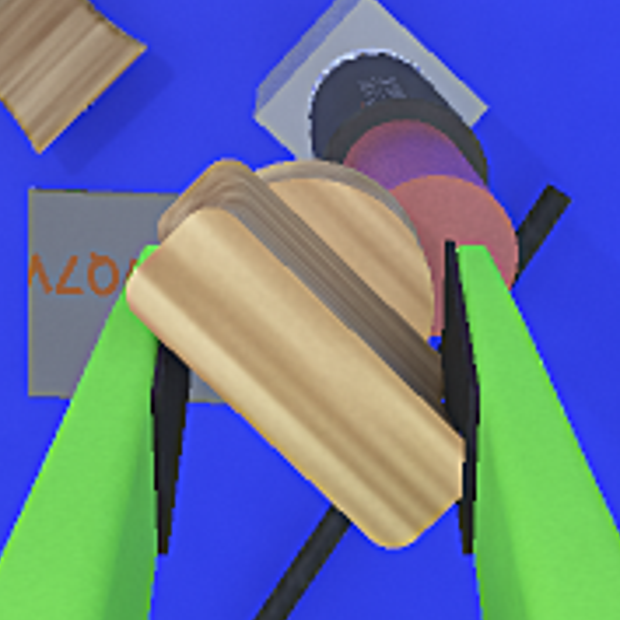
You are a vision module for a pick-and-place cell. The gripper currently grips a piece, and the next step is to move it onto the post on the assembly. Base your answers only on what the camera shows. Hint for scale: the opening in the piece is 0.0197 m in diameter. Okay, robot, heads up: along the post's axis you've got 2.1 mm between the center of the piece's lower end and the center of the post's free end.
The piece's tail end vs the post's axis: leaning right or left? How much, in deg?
Left, 1.0°
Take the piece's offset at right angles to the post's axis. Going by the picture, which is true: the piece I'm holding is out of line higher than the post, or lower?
lower
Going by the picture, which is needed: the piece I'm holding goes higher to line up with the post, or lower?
higher
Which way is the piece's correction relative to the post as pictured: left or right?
Right
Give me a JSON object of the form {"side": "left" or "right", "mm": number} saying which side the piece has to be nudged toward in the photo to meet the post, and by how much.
{"side": "right", "mm": 14.9}
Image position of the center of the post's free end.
(436, 256)
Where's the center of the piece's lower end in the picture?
(306, 277)
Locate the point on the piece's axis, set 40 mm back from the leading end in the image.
(304, 361)
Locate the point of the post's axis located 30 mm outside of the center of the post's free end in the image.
(461, 311)
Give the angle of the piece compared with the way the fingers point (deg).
13.2°
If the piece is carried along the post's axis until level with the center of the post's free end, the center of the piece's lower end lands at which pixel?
(306, 273)
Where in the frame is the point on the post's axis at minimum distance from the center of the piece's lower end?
(437, 260)
